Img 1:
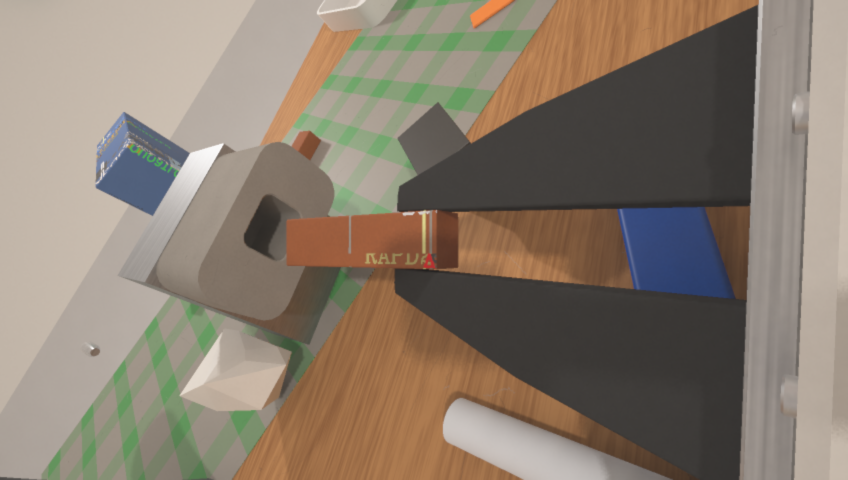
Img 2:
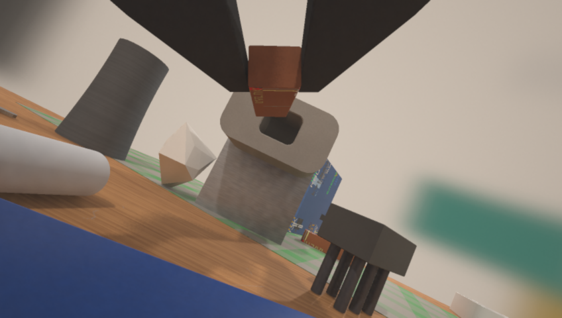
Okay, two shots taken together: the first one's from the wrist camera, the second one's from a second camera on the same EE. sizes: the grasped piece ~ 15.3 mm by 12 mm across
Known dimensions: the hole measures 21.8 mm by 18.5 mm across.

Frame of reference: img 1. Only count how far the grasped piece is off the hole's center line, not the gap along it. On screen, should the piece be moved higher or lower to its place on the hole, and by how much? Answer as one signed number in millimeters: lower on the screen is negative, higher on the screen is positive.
+5.2 mm
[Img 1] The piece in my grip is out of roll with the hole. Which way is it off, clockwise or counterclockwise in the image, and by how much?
Counterclockwise, by 26°.
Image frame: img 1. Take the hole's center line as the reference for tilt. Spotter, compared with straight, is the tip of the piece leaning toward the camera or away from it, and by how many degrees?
Toward the camera, 8°
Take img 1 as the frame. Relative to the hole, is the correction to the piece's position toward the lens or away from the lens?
Away from the lens
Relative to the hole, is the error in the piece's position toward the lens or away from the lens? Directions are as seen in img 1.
Toward the lens
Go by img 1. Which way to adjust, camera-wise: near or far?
Far.
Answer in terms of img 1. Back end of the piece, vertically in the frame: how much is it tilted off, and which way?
2°, up
